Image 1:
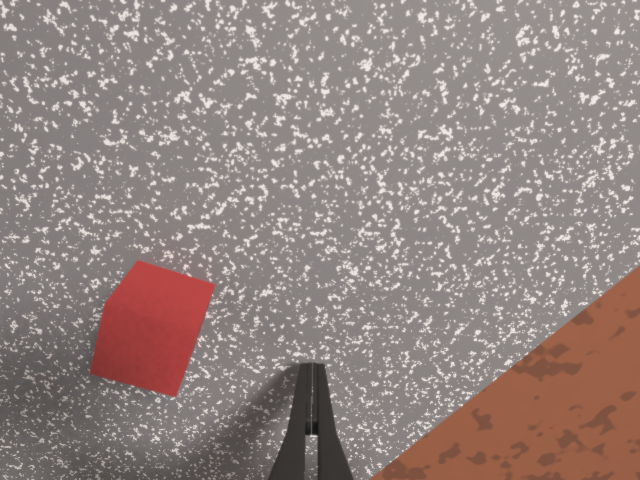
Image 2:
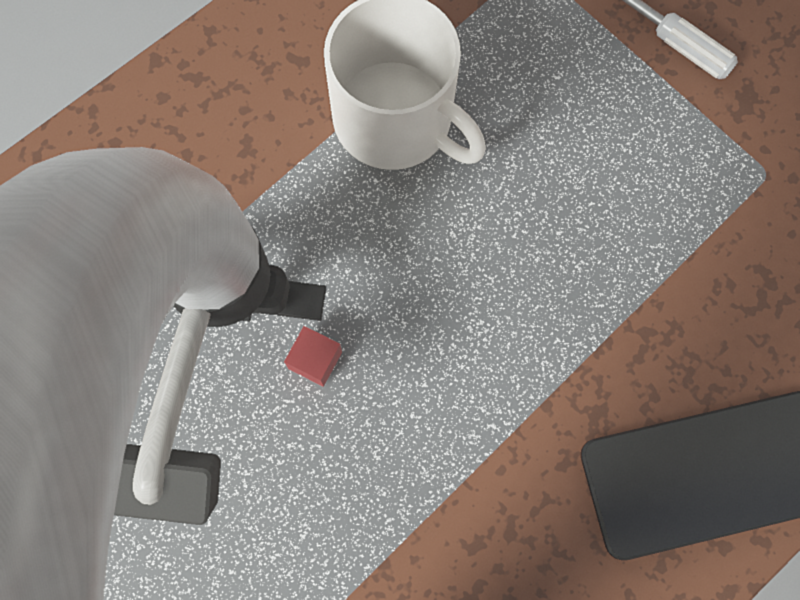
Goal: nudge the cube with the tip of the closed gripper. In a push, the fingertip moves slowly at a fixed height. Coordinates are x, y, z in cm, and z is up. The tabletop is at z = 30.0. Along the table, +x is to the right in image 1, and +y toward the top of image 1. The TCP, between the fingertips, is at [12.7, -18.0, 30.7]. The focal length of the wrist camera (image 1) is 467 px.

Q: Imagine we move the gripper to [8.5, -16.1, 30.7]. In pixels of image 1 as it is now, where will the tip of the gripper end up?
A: [187, 324]

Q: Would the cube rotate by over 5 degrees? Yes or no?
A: No
